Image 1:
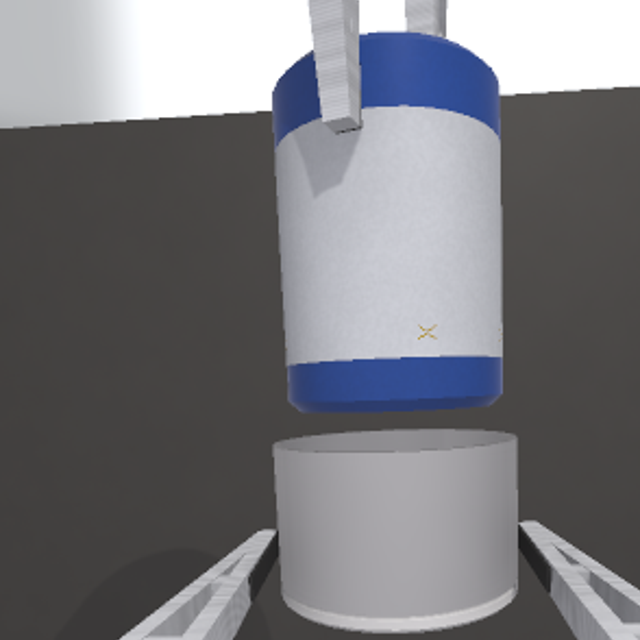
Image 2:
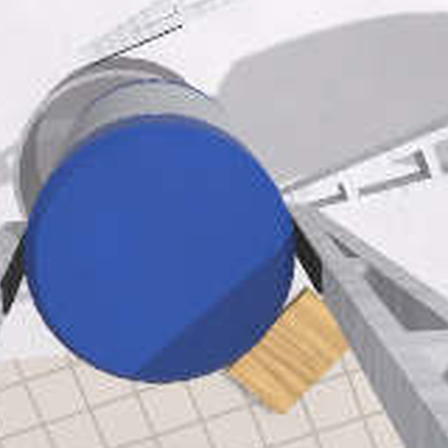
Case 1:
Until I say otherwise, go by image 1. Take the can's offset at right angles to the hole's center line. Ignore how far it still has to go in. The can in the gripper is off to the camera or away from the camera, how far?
To the camera, 8.5 mm.
